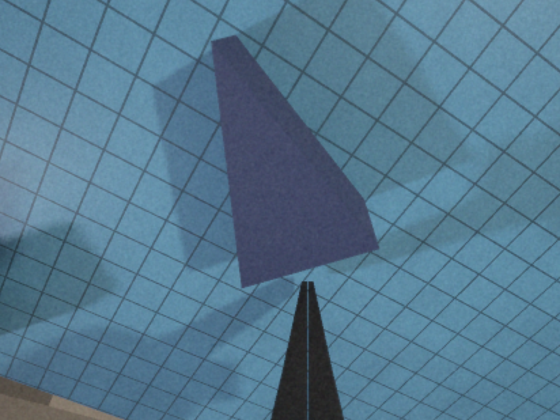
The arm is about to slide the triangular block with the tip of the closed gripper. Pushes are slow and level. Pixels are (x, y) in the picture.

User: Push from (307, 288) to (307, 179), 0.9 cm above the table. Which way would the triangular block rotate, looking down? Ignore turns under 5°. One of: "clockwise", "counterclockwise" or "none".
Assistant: counterclockwise
